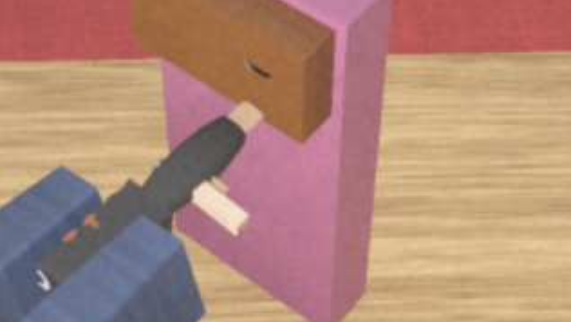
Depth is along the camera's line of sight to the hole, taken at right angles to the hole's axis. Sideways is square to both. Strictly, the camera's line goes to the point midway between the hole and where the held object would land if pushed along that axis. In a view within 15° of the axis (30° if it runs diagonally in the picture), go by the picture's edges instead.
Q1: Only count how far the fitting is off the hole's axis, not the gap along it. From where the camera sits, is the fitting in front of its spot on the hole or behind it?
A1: behind
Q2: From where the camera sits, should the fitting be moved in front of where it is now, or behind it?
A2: in front
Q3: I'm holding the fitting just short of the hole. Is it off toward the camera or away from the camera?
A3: It's off away from the camera.
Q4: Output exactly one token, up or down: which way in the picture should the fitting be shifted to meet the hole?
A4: up
